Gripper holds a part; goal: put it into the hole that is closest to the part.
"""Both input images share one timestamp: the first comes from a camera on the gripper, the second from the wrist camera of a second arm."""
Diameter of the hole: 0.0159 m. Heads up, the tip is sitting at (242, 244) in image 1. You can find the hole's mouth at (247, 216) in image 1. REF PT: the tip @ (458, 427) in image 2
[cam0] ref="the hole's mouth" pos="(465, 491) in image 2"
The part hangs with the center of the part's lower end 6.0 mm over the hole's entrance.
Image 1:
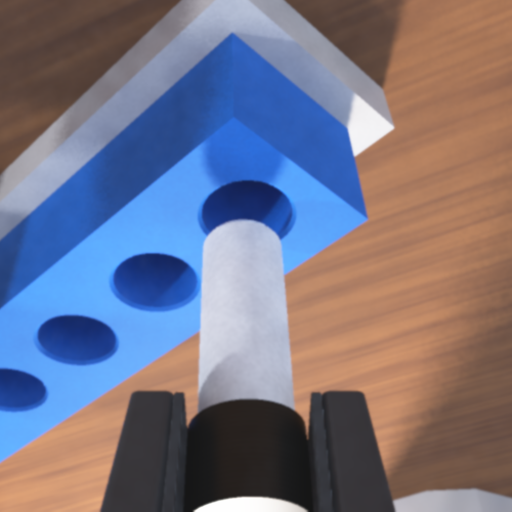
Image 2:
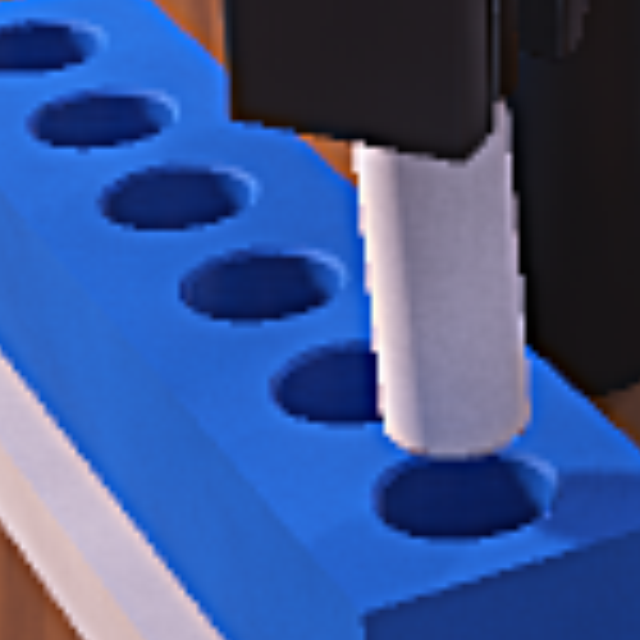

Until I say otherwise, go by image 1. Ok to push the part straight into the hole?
Yes. It's lined up and straight, so push it straight in.
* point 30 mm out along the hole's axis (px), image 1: (252, 370)
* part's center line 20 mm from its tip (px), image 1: (244, 347)
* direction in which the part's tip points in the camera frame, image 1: [-0.02, -0.61, 0.79]
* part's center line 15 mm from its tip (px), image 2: (444, 274)
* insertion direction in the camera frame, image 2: [0.04, 0.83, 0.56]
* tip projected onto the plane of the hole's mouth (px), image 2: (463, 485)
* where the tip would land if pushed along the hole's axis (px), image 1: (241, 218)
